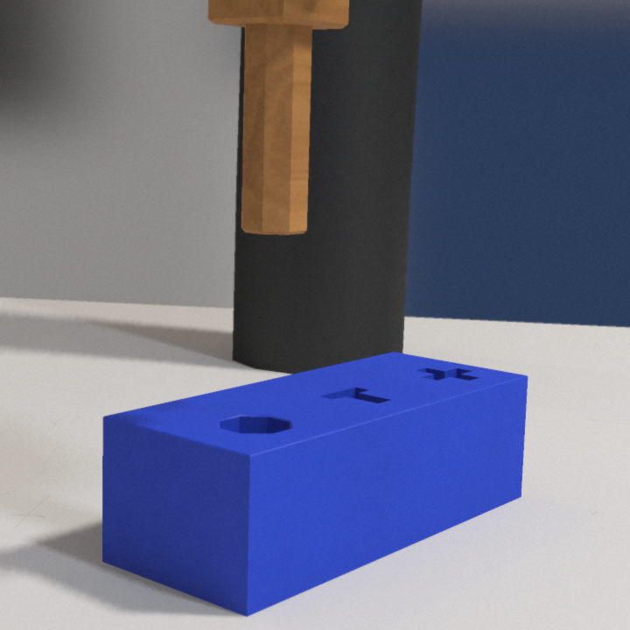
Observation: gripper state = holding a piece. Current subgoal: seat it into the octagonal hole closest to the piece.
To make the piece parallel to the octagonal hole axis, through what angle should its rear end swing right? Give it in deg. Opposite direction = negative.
0
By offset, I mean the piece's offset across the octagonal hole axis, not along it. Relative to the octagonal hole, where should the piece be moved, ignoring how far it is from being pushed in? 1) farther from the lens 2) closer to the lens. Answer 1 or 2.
1
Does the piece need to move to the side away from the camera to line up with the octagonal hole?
Yes
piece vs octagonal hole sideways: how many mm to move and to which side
3.3 mm, left
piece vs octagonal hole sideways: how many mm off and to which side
3.3 mm, right
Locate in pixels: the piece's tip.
(273, 231)
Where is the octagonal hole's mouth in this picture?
(255, 424)
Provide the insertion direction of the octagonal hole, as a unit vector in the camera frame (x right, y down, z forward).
[-0.03, 0.99, 0.16]
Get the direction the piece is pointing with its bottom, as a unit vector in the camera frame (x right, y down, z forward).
[-0.03, 0.99, 0.16]
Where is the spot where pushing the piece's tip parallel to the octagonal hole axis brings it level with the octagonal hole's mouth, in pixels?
(269, 427)
